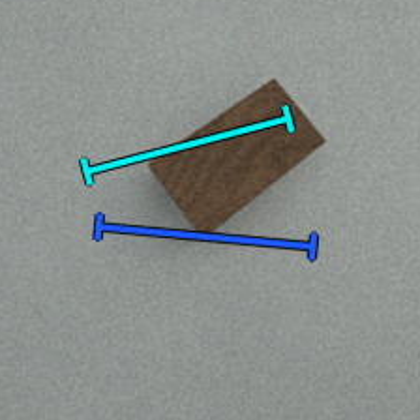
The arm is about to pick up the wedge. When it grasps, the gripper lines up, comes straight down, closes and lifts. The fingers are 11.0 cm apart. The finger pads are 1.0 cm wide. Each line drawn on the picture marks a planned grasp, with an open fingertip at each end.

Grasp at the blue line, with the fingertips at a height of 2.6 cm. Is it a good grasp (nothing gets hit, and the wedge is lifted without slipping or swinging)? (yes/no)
no
